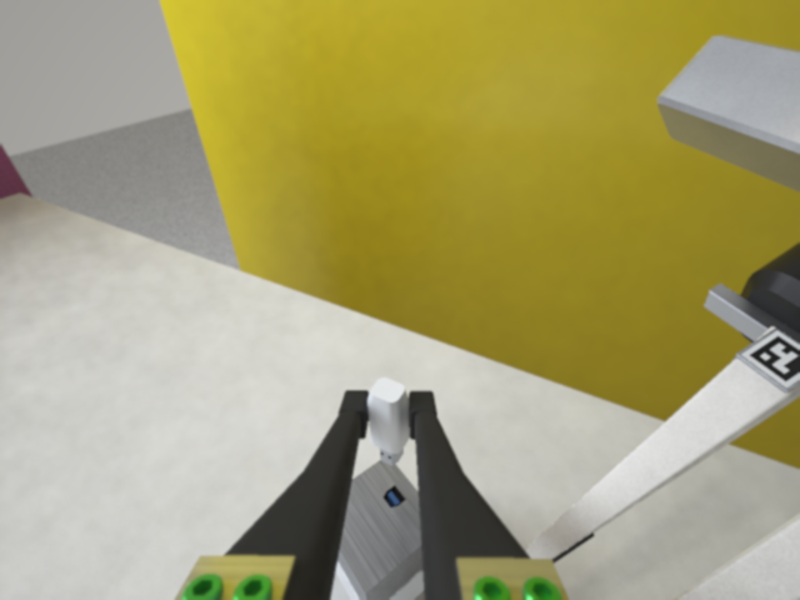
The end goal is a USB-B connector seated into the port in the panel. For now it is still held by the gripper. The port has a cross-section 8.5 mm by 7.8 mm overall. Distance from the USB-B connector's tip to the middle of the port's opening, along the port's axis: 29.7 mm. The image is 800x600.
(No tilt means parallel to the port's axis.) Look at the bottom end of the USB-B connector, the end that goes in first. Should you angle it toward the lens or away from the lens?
away

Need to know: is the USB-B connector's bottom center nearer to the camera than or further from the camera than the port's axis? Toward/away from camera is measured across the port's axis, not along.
Further

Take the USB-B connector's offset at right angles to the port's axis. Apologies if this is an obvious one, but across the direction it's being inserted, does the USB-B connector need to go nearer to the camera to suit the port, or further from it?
nearer

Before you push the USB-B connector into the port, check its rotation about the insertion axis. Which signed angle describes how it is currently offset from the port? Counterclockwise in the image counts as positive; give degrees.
+23°

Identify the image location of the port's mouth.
(393,497)

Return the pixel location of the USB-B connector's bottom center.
(390,456)

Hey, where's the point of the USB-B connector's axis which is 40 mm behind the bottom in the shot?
(387,390)

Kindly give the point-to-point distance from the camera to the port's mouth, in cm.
20.3 cm

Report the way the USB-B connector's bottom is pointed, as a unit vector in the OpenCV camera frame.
[0.01, 0.81, 0.59]

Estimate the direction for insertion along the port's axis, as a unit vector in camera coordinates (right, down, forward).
[0.00, 0.79, 0.62]

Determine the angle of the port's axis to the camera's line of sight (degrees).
26 degrees

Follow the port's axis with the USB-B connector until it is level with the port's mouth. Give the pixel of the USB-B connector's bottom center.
(392,491)

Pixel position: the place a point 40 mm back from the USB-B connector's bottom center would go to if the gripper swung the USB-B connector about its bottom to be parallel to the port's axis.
(388,394)

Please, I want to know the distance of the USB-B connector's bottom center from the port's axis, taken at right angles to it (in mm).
3 mm

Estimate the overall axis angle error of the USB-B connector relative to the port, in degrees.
2 degrees
